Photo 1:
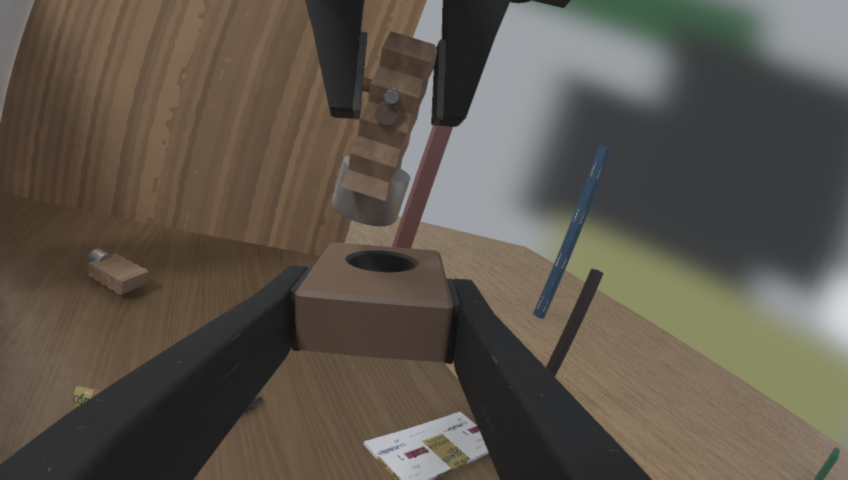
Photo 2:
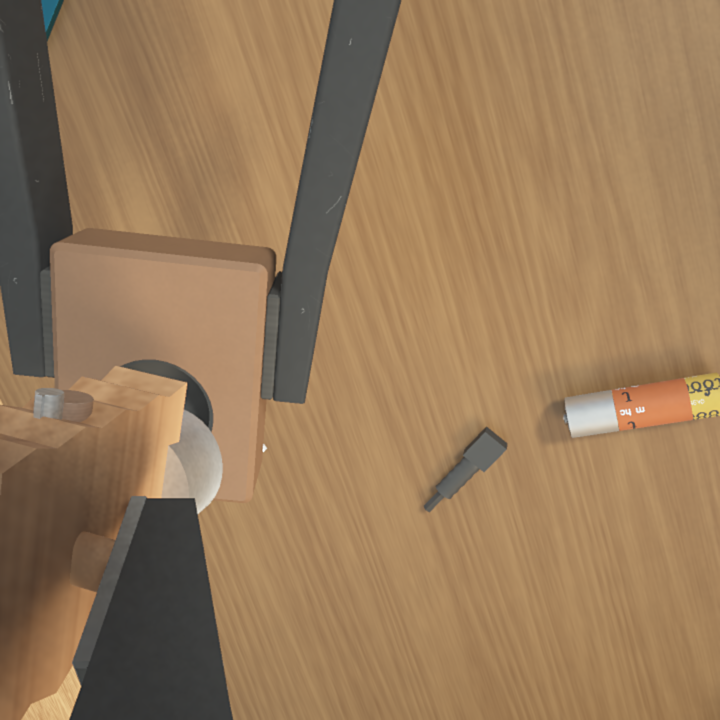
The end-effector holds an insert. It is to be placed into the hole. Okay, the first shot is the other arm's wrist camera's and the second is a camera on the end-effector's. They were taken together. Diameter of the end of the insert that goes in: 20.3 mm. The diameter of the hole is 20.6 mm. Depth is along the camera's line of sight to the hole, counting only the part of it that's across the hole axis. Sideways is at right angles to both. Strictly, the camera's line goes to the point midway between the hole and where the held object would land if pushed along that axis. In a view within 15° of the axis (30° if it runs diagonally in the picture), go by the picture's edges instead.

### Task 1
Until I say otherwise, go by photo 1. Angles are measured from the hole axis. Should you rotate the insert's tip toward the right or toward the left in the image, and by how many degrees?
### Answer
Toward the right, 12°
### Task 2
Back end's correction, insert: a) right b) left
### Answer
b
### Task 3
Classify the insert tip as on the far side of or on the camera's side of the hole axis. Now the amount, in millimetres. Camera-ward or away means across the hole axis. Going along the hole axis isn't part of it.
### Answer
2.0 mm to the far side
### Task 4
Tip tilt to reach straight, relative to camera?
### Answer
10° toward the camera.
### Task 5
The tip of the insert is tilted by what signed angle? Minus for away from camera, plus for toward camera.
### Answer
-10°
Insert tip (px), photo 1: [364, 211]
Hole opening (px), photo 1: [382, 260]
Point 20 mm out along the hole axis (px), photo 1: [386, 195]
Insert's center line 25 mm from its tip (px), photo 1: [388, 132]
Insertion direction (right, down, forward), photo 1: [-0.09, 0.97, 0.24]
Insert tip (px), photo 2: [169, 460]
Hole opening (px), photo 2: [154, 414]
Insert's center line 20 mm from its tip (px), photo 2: [106, 501]
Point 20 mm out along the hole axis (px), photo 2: [121, 465]
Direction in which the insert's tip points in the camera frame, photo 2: [0.21, -0.16, 0.97]
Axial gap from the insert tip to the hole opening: 14.3 mm
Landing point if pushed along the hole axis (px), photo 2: [188, 425]
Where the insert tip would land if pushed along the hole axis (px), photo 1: [361, 257]
